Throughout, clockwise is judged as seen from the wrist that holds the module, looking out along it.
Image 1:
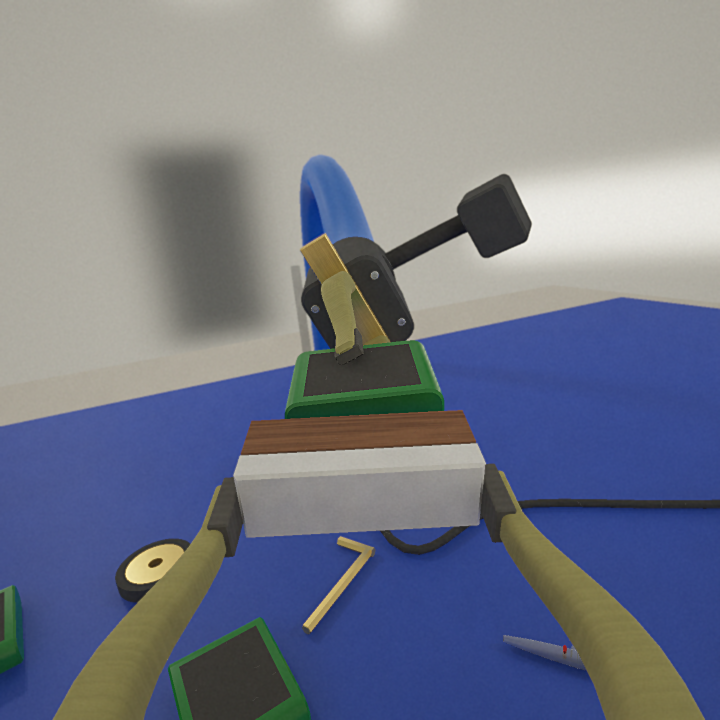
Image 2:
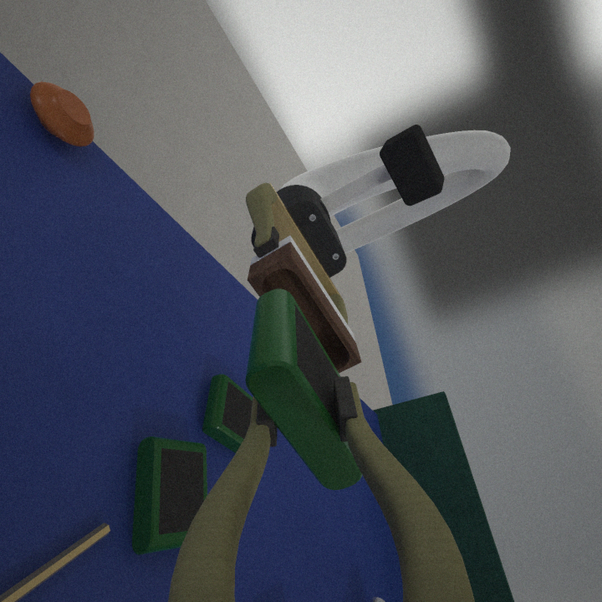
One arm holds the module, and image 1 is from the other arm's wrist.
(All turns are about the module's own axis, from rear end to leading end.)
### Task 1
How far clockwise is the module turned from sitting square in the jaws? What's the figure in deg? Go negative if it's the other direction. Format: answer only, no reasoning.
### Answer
-24

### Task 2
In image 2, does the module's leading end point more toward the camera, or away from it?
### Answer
away

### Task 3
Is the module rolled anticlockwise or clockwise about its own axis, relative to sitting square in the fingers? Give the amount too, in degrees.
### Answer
anticlockwise, 24°
